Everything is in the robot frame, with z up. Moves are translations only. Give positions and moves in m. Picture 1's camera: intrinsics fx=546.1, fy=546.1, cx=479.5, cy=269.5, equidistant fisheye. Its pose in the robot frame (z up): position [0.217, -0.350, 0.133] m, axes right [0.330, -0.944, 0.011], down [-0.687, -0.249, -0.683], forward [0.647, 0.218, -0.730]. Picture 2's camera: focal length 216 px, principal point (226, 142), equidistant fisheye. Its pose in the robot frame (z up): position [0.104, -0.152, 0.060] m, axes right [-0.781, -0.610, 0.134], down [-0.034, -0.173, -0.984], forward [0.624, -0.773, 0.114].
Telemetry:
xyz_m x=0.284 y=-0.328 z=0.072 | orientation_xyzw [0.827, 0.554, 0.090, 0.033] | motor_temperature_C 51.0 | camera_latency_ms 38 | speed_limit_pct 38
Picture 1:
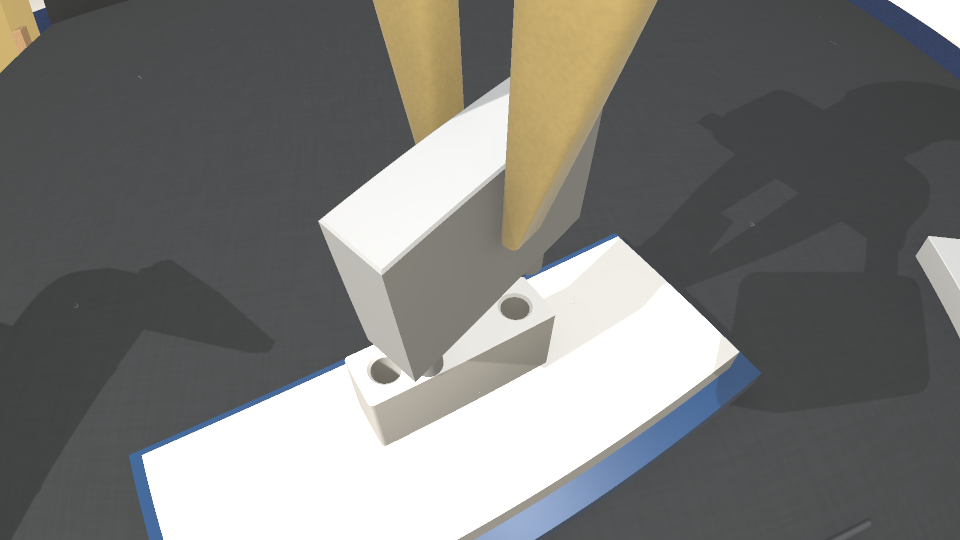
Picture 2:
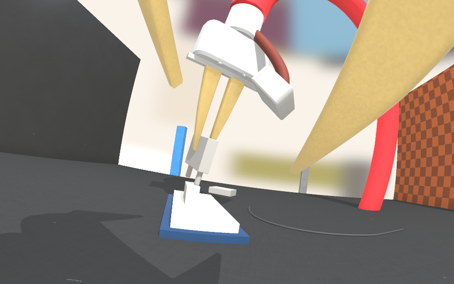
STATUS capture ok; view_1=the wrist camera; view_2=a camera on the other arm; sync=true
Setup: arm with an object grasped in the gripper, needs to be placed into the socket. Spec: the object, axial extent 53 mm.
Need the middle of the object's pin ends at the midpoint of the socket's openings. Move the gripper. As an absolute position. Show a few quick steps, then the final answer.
Now at x=0.284 y=-0.328 z=0.072
Move by x=-0.006 y=0.004 z=-0.003
x: 0.284 - 0.006 = 0.278
y: -0.328 + 0.004 = -0.324
z: 0.072 - 0.003 = 0.069
=> x=0.278 y=-0.324 z=0.069
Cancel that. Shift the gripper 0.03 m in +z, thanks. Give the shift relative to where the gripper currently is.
x=0.000 y=0.000 z=0.030
